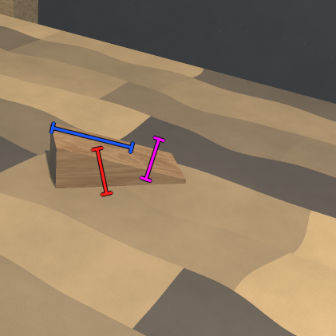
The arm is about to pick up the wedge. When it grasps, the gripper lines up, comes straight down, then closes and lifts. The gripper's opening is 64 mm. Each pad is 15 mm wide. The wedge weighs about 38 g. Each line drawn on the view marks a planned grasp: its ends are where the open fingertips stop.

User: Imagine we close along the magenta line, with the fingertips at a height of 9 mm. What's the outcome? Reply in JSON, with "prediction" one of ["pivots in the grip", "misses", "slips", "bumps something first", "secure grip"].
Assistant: {"prediction": "slips"}
